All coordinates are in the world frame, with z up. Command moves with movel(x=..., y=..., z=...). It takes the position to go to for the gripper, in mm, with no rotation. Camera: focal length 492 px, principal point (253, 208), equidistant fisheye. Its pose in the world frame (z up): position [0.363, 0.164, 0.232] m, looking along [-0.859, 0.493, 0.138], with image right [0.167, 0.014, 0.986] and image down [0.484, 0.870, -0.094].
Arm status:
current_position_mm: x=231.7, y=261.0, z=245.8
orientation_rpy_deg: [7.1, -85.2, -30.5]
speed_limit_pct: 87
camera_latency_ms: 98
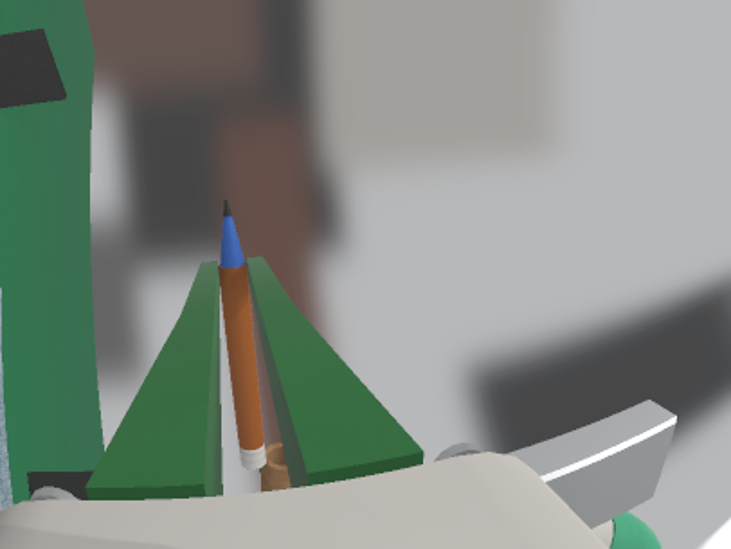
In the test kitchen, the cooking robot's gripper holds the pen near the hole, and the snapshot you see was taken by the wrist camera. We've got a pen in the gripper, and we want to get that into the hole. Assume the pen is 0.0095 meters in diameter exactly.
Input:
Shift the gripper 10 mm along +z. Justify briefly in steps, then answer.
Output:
Now at x=231.7, y=261.0, z=245.8
Move by x=0.0, y=0.0, z=10.0
x: 231.7 + 0.0 = 231.7
y: 261.0 + 0.0 = 261.0
z: 245.8 + 10.0 = 255.8
Answer: movel(x=231.7, y=261.0, z=255.8)
